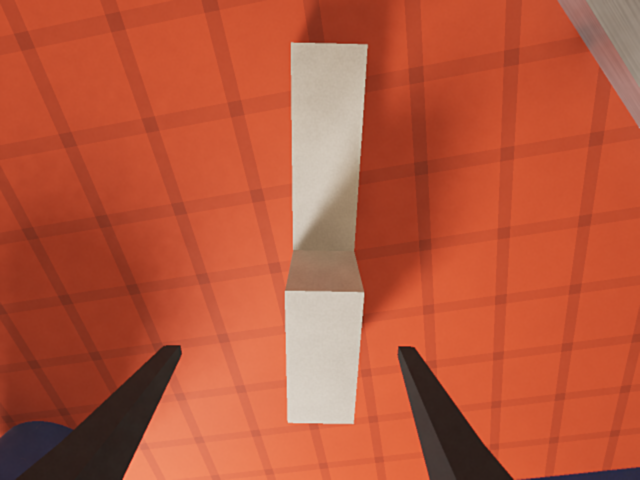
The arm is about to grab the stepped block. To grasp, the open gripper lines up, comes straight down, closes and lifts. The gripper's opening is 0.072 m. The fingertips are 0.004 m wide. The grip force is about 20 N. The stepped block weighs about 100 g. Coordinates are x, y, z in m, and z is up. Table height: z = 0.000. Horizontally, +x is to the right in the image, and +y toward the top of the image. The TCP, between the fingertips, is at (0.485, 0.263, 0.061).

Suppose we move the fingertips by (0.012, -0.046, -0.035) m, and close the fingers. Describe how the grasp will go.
It's held firmly, and lifts cleanly.
